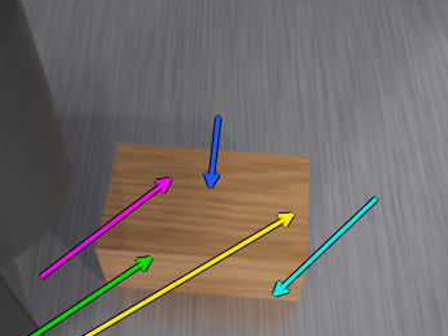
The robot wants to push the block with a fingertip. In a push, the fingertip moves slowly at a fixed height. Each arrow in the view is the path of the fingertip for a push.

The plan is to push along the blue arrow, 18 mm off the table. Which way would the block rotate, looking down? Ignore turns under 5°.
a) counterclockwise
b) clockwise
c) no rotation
c
